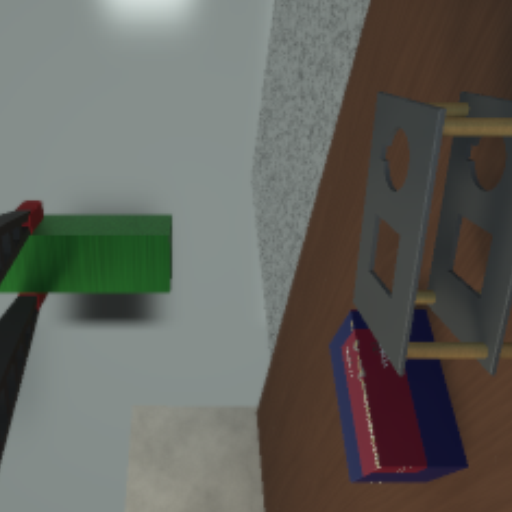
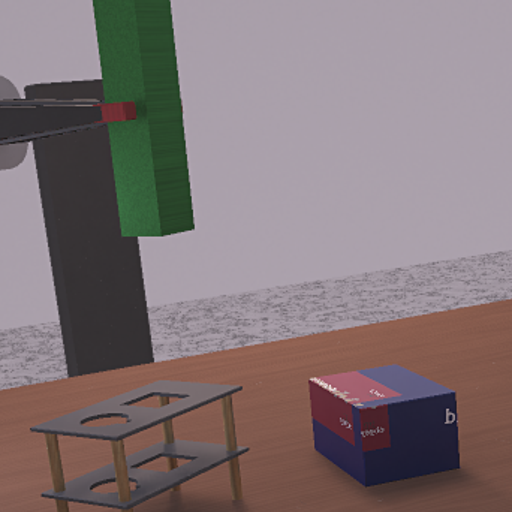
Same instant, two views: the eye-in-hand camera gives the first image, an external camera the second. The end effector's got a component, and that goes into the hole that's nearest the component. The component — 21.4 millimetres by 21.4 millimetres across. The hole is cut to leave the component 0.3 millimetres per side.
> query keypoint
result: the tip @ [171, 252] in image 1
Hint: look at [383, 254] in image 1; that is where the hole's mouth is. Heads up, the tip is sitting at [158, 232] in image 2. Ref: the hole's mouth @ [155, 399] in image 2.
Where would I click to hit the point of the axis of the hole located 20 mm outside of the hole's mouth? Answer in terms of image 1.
[323, 254]
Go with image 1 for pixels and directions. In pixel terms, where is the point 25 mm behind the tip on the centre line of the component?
[101, 252]
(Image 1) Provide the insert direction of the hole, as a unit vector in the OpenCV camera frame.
[1.00, 0.00, -0.01]
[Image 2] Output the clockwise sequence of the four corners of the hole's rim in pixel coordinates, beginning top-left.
[119, 404], [153, 392], [191, 395], [158, 408]
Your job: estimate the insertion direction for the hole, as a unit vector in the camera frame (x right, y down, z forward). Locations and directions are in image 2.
[0.08, 0.95, 0.29]
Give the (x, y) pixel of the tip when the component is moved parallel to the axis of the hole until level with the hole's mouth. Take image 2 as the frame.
[179, 399]
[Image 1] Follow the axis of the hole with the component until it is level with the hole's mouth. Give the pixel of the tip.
[371, 252]
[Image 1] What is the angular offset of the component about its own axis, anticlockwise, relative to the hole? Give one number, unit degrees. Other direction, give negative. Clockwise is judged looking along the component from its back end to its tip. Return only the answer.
0
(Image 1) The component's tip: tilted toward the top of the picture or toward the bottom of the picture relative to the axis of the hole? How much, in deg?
0°
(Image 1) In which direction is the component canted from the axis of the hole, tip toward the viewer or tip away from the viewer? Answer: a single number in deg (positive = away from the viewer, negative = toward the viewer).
-1
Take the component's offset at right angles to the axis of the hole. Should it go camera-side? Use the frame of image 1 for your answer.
Yes.
